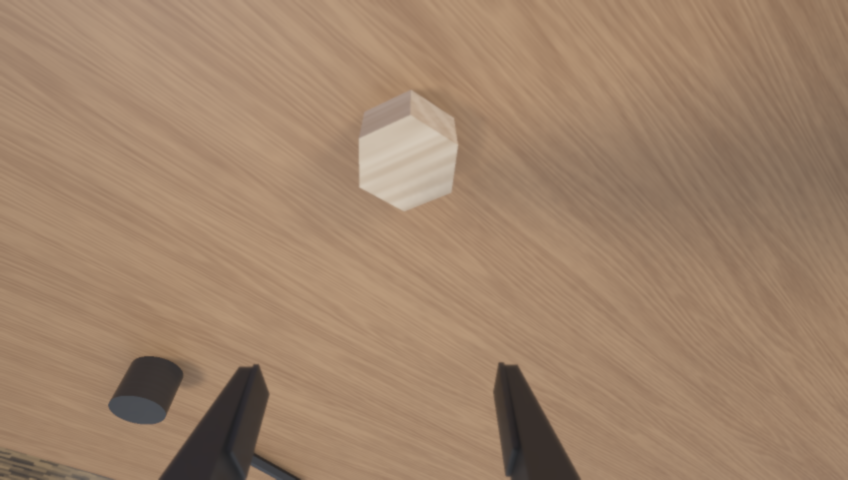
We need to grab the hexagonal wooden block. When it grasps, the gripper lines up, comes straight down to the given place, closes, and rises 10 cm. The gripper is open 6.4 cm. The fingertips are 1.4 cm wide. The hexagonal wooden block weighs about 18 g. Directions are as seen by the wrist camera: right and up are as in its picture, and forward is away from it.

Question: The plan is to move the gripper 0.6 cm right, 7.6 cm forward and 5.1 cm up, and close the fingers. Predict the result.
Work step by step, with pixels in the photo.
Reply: Open fingertips: (336, 211) and (481, 211)
Their height above the table: 1.9 cm
Way in: clear.
The fingers overlap it by 0.6 cm from their tips.
They only catch its edge, so the first finger pushes it aside.
Answer: A finger catches its edge, and pushes it aside.
